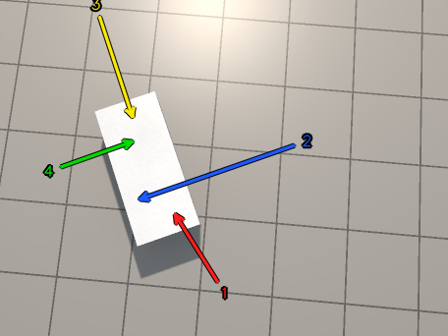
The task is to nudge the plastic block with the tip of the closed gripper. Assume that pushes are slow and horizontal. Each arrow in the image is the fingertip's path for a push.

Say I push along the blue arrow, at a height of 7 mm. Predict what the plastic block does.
It slides, and turns clockwise by about 45° (seen from above).
